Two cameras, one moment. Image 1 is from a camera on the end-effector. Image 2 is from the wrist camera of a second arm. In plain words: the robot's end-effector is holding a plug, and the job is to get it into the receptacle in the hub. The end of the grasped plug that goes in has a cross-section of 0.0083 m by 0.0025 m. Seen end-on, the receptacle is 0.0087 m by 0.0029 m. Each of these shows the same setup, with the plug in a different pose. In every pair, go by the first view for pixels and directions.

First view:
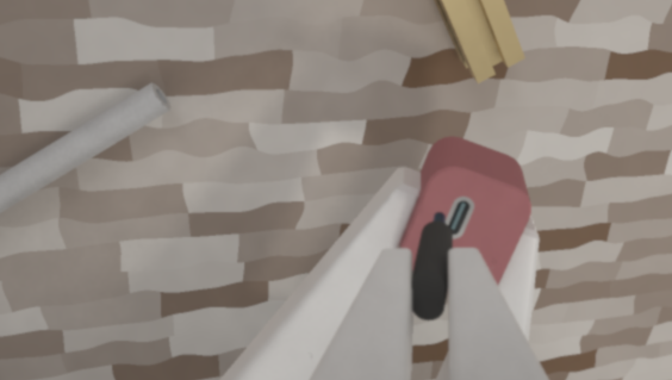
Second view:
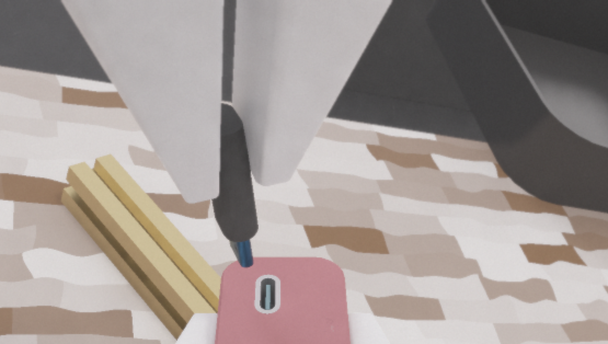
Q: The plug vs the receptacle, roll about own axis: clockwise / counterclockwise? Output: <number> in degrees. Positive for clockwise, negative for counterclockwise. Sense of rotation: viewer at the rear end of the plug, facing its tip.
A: -21
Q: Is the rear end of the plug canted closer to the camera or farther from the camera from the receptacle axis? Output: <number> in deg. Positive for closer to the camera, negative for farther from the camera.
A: +1
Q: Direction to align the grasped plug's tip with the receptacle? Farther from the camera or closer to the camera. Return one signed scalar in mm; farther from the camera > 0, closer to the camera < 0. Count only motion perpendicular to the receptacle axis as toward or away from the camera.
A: +1.9
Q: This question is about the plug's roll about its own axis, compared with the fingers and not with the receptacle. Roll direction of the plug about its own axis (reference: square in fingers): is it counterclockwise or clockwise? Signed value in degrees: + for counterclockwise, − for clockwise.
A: 0
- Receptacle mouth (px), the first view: (458, 217)
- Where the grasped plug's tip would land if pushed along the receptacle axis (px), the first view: (439, 210)
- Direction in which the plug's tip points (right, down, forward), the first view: [0.05, -0.38, 0.93]

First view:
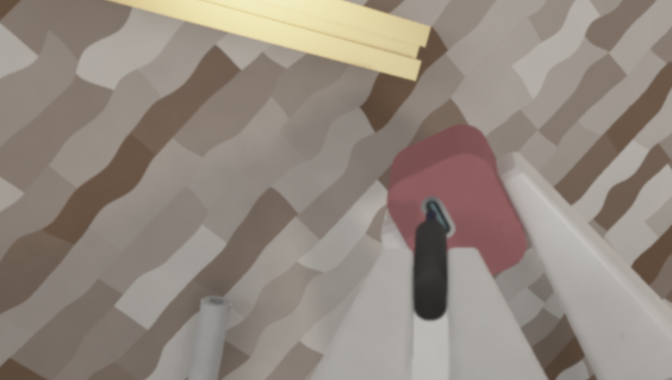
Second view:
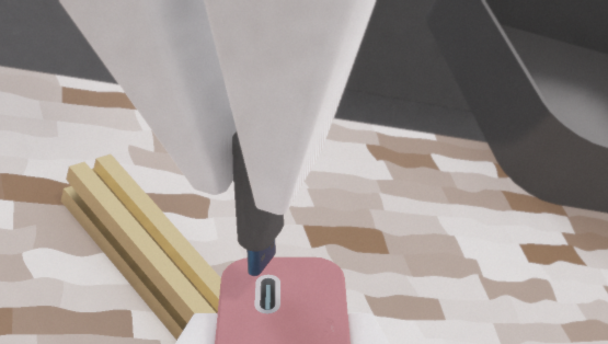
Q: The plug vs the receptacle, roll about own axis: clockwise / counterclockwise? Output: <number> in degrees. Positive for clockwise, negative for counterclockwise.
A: +26
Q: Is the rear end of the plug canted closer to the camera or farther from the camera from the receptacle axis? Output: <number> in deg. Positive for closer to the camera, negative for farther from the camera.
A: 0
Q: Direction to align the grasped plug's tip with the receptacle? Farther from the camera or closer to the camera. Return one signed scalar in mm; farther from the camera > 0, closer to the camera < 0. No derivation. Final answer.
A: +0.8
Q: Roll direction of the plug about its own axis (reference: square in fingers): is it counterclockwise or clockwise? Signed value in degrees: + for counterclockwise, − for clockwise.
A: 0
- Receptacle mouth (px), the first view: (438, 217)
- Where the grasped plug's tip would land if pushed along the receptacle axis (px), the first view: (431, 214)
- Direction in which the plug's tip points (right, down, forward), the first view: [-0.02, -0.40, 0.92]

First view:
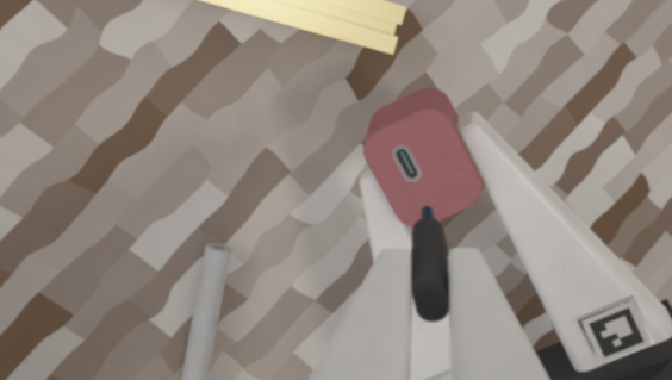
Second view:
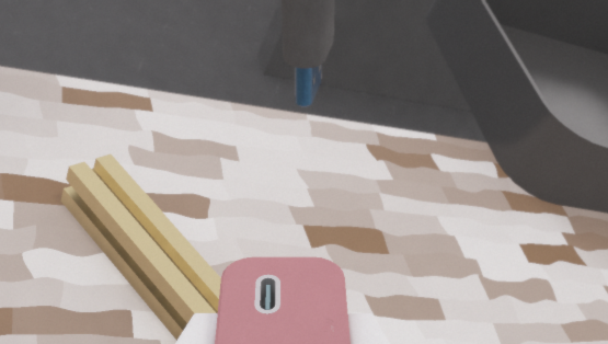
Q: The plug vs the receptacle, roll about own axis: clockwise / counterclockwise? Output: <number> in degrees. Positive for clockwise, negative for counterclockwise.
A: +15
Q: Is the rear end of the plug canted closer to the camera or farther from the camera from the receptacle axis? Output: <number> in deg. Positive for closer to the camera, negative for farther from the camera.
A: -3
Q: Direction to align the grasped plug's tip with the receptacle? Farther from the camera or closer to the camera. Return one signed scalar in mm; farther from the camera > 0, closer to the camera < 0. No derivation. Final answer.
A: +3.6
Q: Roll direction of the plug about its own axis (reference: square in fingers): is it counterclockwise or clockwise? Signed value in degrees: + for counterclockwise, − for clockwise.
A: +11
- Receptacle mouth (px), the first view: (406, 163)
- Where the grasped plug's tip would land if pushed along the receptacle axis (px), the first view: (431, 152)
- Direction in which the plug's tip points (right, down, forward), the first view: [-0.03, -0.45, 0.89]

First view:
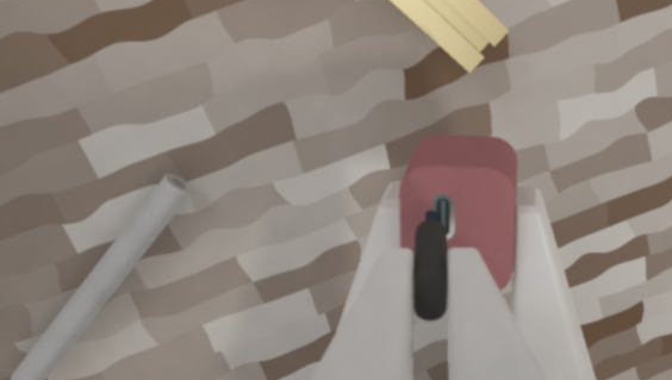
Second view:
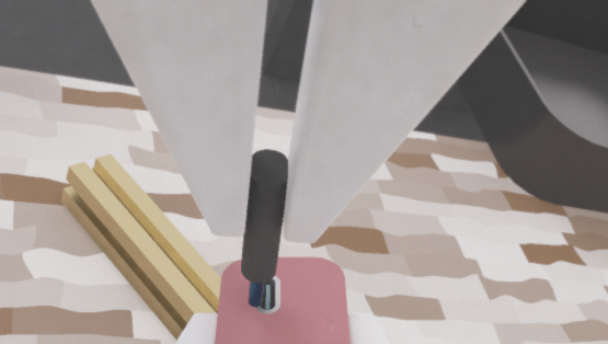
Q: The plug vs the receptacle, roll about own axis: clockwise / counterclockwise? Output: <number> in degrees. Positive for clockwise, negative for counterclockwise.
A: 0
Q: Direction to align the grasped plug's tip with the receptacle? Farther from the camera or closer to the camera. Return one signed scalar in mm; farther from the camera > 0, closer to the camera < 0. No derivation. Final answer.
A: -2.1
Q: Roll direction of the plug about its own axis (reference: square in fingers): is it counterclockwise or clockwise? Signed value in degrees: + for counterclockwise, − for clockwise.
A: 0
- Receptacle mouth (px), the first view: (443, 217)
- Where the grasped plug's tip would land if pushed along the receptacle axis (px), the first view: (432, 223)
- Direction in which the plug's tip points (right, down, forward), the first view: [-0.02, -0.40, 0.92]

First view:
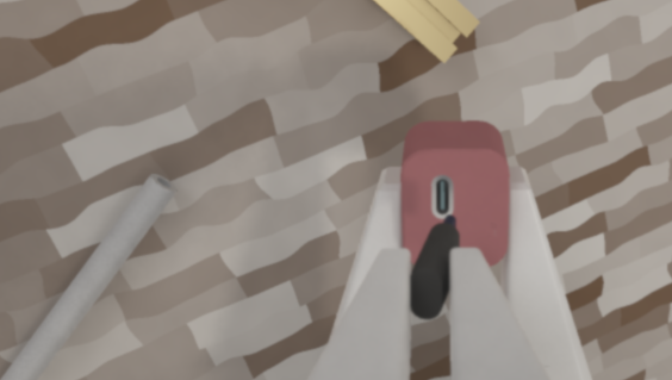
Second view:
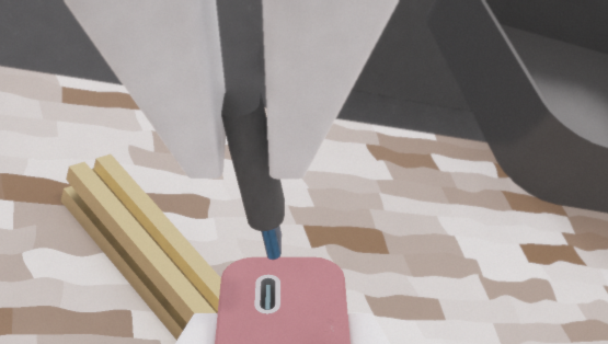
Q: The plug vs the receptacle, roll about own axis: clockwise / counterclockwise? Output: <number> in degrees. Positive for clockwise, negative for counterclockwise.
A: 0
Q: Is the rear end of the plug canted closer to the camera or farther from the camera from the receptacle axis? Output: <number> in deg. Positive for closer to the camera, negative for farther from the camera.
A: +3
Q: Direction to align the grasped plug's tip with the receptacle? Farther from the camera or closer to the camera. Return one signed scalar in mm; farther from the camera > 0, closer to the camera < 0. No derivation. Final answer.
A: -2.2
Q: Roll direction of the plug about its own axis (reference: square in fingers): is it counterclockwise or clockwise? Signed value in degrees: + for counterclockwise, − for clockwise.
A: 0
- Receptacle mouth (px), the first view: (442, 196)
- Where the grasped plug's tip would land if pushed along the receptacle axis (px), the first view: (449, 205)
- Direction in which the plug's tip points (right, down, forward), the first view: [0.15, -0.35, 0.93]

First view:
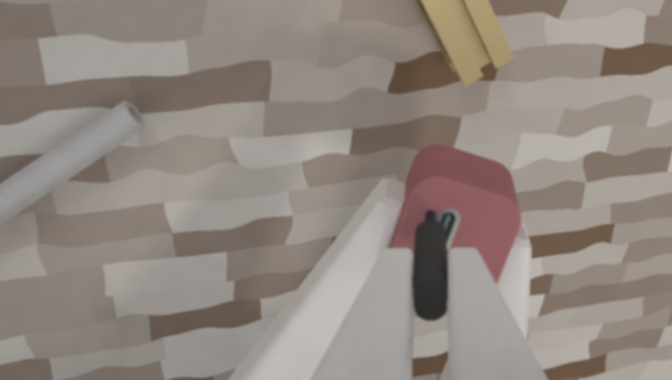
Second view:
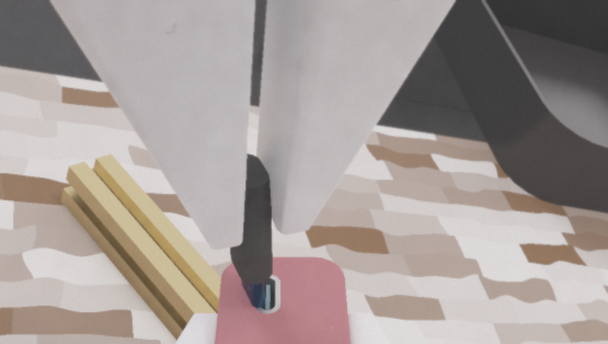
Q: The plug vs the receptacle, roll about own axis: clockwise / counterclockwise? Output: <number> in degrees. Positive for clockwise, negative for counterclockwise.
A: -21
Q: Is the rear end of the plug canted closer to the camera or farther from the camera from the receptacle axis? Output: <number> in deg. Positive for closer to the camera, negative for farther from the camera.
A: 0
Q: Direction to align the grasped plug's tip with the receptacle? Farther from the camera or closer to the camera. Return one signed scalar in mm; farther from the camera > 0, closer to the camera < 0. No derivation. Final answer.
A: +0.8
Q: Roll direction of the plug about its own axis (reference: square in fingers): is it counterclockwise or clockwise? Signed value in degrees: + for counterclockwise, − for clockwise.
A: +2
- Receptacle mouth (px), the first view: (444, 230)
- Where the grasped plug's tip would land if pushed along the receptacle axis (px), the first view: (431, 227)
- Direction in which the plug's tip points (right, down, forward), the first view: [-0.02, -0.40, 0.92]
